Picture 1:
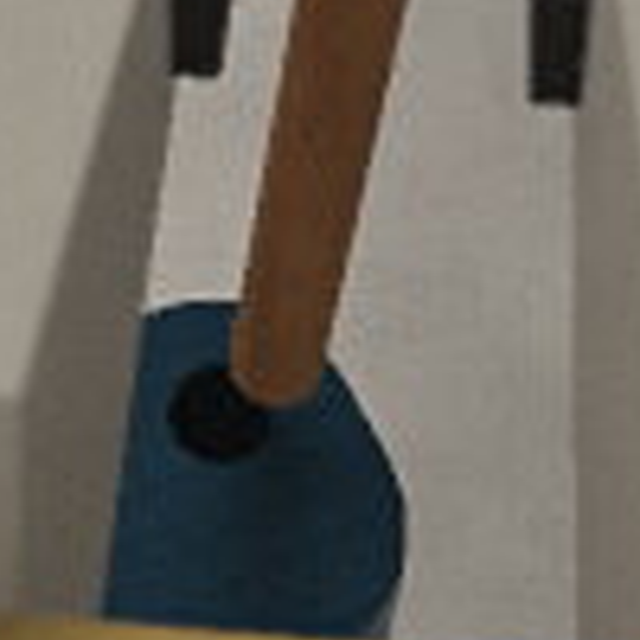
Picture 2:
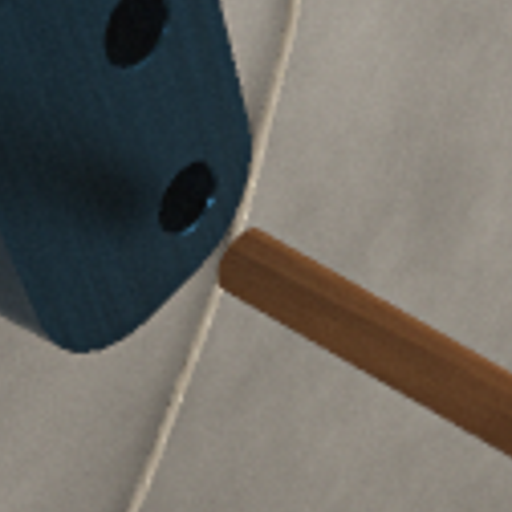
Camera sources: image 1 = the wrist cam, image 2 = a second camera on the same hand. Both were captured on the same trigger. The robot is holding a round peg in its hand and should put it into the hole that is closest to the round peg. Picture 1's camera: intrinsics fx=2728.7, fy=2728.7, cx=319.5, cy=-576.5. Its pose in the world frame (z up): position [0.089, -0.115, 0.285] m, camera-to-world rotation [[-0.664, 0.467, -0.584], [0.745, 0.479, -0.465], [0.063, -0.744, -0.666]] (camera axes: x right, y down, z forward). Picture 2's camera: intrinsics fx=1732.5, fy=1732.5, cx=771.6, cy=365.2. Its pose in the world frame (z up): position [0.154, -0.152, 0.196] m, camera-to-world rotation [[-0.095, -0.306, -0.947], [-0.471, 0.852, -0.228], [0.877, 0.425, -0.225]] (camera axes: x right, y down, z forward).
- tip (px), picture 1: [276, 362]
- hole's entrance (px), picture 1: [222, 411]
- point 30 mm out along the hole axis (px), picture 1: [240, 169]
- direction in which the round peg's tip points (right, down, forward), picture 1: [-0.11, 0.74, 0.67]
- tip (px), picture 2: [241, 259]
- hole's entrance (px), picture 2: [188, 199]
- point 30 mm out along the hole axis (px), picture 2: [464, 338]
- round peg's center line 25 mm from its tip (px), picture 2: [466, 389]
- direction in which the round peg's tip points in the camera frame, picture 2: [-0.86, -0.47, 0.21]
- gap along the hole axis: 6.3 mm
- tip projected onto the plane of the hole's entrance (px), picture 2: [186, 231]
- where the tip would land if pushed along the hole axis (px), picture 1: [271, 408]
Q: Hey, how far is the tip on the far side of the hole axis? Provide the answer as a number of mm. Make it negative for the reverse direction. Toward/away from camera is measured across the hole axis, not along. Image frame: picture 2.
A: 2.2
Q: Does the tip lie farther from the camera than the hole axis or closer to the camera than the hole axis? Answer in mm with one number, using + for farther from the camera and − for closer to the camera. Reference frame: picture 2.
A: 2.2
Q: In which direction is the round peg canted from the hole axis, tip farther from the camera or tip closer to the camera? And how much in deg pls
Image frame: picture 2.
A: closer, 1°
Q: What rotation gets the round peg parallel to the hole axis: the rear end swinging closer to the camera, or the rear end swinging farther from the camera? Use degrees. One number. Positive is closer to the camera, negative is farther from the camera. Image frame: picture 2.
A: 1
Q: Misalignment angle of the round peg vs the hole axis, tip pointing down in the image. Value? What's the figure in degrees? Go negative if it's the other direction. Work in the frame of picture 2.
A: -3
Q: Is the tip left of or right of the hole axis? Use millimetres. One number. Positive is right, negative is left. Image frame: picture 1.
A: 3.4
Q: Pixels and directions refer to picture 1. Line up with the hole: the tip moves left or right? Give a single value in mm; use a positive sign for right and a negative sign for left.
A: -3.4
